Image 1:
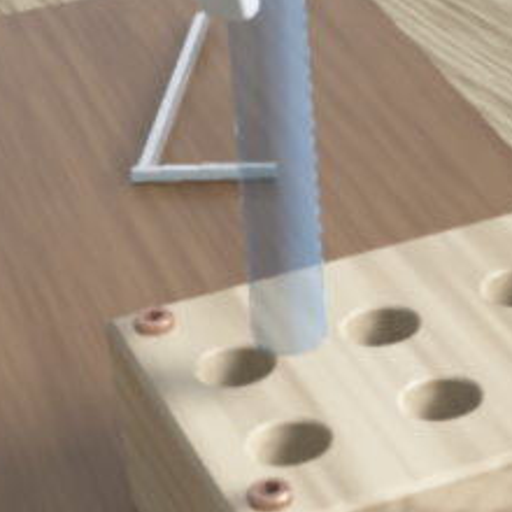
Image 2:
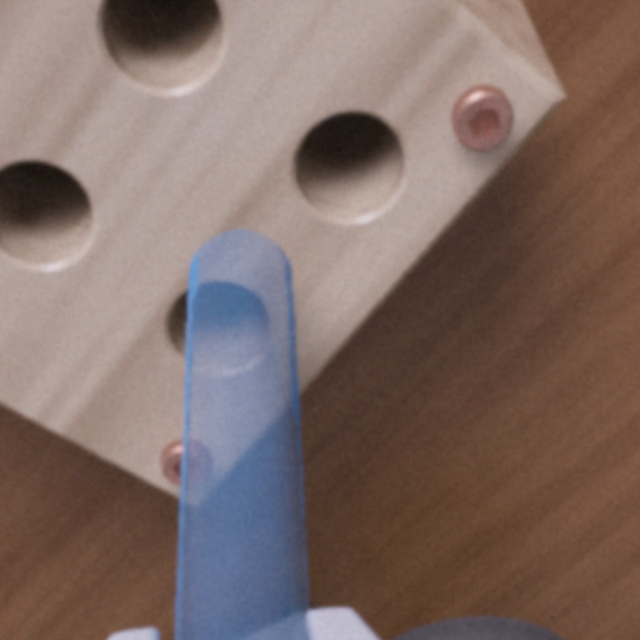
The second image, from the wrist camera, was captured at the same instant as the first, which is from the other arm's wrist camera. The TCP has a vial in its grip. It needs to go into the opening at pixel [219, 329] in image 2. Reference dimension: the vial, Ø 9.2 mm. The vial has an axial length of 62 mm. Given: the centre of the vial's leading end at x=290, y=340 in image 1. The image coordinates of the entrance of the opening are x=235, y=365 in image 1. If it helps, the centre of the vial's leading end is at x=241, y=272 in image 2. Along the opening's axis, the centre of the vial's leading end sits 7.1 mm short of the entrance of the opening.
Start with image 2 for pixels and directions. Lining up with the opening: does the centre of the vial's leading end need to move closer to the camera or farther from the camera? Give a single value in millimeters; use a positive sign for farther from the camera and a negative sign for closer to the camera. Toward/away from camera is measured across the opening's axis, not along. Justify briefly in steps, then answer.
Image 2: tip at x=241, y=272, opening at x=219, y=329
Image 1: tip at x=290, y=340, opening at x=235, y=365
Let g be the gap along the axis, d the offset away from image 2's camera, and s the offset to the right in image 2
s ≈ 2.6 mm
In image 2 it looks -4.6 mm out along the axis: 0.55 g + 0.84 d - 0.01 s = -4.6
In image 1 it looks 2.1 mm out along the axis: 0.86 g + 0.28 d - 0.43 s = 2.1
Solving: g = 7.0 mm, d = -10.0 mm
Final answer: +10.0
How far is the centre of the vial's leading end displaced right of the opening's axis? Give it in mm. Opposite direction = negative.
+2.6
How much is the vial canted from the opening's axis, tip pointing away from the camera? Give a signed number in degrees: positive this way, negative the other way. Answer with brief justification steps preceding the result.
If it were straight, the vial would be seen about 31° from end-on
It's seen about 31° from end-on
Its back end leans 31 - 31 = 0°
Final answer: 0
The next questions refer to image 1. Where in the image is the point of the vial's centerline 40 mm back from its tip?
x=267, y=37
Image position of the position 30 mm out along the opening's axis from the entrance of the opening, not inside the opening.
x=207, y=155
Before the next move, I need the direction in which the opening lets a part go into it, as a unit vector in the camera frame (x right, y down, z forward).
[0.06, 0.86, 0.50]
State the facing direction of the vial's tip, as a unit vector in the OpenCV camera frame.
[0.03, 0.89, 0.45]
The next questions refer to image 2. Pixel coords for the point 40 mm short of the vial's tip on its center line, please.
x=242, y=582
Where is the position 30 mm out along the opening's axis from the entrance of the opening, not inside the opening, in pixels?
x=241, y=533
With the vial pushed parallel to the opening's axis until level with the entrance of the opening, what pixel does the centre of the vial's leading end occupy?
x=235, y=231
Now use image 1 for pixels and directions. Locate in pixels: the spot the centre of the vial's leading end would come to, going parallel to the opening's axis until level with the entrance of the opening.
x=295, y=389
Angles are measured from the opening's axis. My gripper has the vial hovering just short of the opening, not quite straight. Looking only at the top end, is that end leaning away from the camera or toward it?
Away from the camera.
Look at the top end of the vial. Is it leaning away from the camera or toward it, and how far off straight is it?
Away from the camera, 3 degrees
